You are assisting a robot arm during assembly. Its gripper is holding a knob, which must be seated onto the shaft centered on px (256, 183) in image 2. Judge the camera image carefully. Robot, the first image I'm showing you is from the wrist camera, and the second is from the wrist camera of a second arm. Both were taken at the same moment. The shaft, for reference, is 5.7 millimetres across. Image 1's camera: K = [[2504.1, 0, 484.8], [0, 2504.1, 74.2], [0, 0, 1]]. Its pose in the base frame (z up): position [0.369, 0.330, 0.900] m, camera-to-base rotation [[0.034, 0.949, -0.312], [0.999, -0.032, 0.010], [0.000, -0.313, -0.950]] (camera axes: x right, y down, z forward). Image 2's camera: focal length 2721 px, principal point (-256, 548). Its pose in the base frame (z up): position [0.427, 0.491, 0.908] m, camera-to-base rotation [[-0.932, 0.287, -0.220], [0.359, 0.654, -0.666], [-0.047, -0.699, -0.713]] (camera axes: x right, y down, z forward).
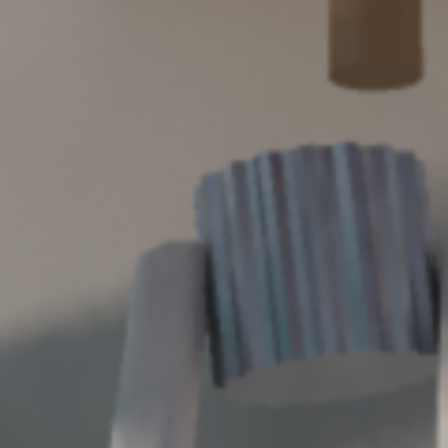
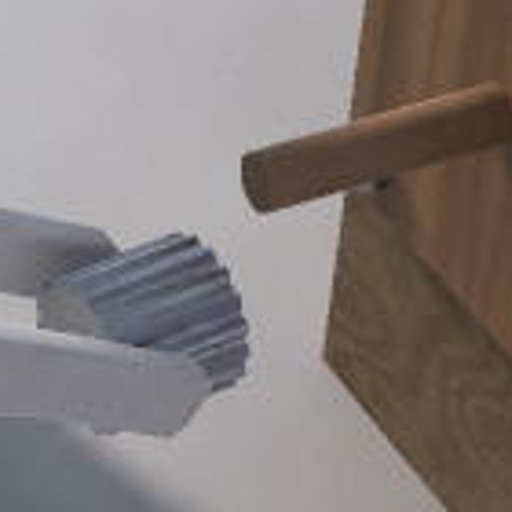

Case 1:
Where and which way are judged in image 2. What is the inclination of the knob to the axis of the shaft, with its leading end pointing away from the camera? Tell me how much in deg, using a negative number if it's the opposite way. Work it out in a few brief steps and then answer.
Leading end at (203, 309)
10 mm back along its center line: (113, 344)
If it were straight, that would be at (108, 338)
The difference has a component of 2.8 px closer to the camera
At about 3.91 px/mm, that's 2.8 / 3.91 = 0.7 mm
Its rear end leans asin(0.7 / 10) = 4° that way, so its leading end points farther from the camera
So: +4
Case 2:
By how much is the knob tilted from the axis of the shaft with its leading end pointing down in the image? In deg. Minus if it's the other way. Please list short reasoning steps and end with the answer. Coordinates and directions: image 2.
Leading end at (203, 309)
10 mm back along its center line: (113, 344)
If it were straight, that would be at (108, 338)
The difference has a component of 7.6 px down in the image
At about 10.65 px/mm, that's 7.6 / 10.65 = 0.7 mm
Its rear end leans asin(0.7 / 10) = 4° that way, so its leading end points up in the image
So: -4
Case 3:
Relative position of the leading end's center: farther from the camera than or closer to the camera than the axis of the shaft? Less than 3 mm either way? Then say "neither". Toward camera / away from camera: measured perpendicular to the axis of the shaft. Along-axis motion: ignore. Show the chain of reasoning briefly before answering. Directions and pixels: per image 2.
Image 2: leading end at (203, 309), shaft at (256, 183)
Image 1: leading end at (309, 178), shaft at (376, 76)
Let g be the gap along the axis, d the offset away from image 2's camera, and s the offset downward in image 2
s ≈ 9.7 mm
In image 2 it looks 7.8 mm out along the axis: 0.91 g + 0.42 d - 0.01 s = 7.8
In image 1 it looks -4.7 mm across the axis (right is positive): -0.7 d + 0.72 s = -4.7
Solving: g = 1.0 mm, d = 16.7 mm
So: Farther
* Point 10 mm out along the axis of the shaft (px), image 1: (379, 237)
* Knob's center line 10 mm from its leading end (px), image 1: (326, 322)
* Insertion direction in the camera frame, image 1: [-0.03, -0.95, 0.31]
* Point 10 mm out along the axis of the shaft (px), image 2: (154, 212)
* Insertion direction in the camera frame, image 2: [0.93, -0.29, 0.22]
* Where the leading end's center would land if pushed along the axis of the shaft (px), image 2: (212, 306)
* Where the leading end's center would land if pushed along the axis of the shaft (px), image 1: (308, 164)
